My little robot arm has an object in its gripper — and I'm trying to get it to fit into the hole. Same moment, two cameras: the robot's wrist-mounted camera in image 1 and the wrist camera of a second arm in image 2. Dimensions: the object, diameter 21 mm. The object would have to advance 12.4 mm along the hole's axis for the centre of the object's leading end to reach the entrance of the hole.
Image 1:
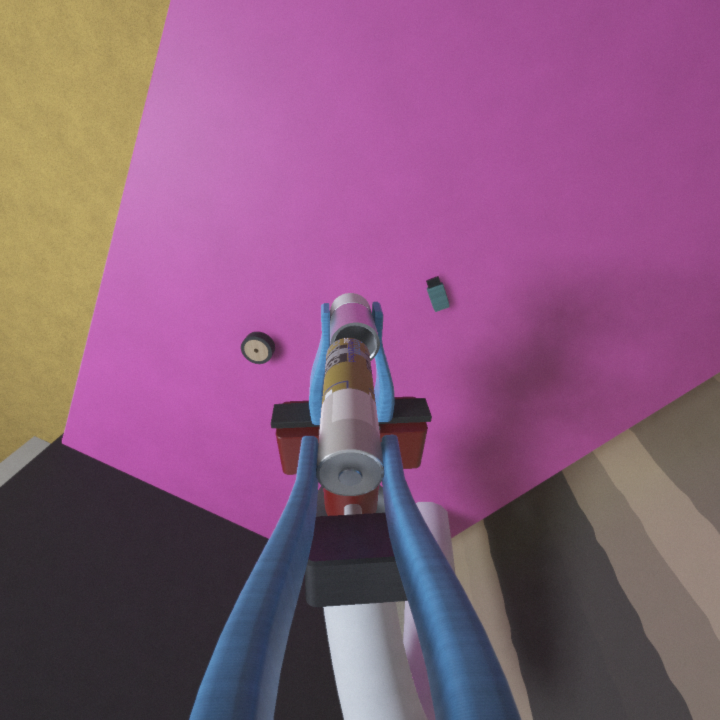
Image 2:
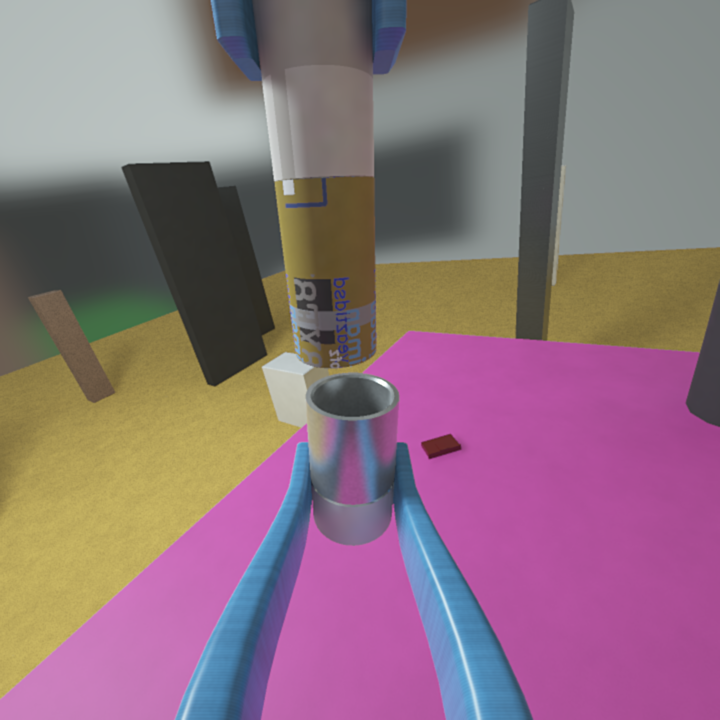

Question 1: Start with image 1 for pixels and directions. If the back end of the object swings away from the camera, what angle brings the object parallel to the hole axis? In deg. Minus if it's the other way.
-0.9
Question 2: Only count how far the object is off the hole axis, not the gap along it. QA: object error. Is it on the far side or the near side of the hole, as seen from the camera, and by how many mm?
Near side, 1.0 mm
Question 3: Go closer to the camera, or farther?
Farther.
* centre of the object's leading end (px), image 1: (348, 356)
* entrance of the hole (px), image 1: (355, 345)
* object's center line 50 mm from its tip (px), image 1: (349, 429)
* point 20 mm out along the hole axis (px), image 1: (358, 365)
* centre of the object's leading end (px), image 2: (336, 351)
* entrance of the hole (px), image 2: (352, 393)
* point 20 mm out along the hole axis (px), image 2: (352, 324)
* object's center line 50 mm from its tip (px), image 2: (320, 123)
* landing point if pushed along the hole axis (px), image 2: (337, 392)
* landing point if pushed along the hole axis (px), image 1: (346, 344)
